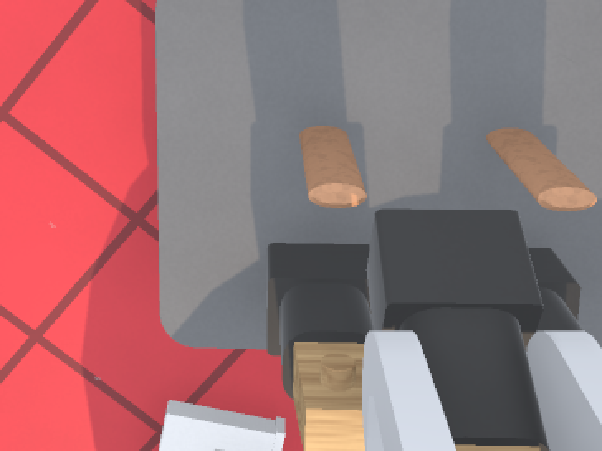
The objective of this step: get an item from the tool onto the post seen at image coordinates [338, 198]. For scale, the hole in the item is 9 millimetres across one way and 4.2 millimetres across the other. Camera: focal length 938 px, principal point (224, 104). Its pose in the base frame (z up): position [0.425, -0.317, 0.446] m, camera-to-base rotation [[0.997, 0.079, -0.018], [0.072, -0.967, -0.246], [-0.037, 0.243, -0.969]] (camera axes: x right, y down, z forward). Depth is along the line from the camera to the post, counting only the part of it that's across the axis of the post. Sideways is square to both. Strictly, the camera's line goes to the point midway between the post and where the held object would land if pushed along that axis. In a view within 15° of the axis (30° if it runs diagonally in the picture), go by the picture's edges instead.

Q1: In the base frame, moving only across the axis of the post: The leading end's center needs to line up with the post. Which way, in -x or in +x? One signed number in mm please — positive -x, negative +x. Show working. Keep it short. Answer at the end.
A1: Move right ≈ -11.6 mm, along [0.91, 0.42, 0.00]
Move away from the camera ≈ -9.5 mm, along [0.42, -0.91, 0.00]
x: -11.6 × 0.91 + -9.5 × 0.42 = -14.5 mm
=> +14.5
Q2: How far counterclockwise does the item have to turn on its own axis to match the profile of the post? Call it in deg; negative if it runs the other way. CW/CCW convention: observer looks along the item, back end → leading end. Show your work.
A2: Across its leading end, its midline runs from (370, 241) to (509, 242)
Matched to the post, that would run from (370, 241) to (509, 242)
So it's rolled about 0°
=> 0
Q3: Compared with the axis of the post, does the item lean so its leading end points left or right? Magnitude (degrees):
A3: Right, 9°
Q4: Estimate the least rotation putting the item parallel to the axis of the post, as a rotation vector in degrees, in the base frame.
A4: [-29, -3, 0]
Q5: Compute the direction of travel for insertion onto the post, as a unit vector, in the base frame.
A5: [0.00, 0.00, -1.00]
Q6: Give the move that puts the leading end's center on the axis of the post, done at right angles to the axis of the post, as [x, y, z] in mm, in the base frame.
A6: [-14.5, 3.6, 0.0]
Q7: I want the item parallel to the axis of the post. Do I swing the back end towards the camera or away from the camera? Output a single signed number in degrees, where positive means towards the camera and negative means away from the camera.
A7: +28
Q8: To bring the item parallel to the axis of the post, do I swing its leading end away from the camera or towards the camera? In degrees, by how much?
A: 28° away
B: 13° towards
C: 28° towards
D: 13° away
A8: A
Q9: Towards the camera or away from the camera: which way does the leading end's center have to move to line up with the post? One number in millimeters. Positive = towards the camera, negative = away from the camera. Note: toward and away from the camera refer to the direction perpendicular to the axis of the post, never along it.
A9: +9.5
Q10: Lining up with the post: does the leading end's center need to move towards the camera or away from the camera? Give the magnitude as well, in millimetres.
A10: Towards, 9.5 mm
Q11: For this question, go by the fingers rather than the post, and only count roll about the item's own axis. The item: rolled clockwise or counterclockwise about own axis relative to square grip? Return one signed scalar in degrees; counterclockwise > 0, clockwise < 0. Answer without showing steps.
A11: +1
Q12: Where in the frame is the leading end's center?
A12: (439, 242)
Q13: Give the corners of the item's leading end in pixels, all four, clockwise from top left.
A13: (375, 207), (519, 208), (499, 274), (365, 273)
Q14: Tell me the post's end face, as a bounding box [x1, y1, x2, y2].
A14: [315, 191, 360, 204]
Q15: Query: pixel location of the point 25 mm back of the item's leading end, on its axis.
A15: (468, 402)
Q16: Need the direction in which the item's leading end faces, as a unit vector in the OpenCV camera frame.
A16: [0.02, -0.68, 0.73]
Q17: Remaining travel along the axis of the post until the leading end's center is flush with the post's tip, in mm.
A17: 4.9 mm
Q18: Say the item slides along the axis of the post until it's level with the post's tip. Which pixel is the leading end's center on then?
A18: (433, 229)
